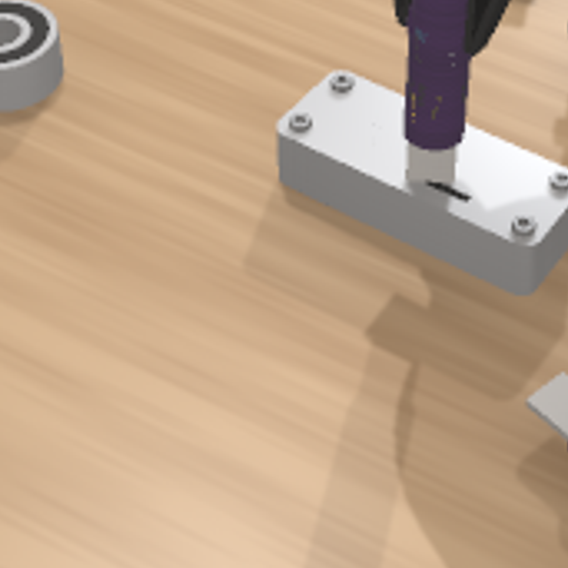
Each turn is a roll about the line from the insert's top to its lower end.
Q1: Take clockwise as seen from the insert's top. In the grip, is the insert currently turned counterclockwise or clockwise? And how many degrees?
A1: 31.5° counterclockwise

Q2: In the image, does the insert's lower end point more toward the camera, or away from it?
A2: away
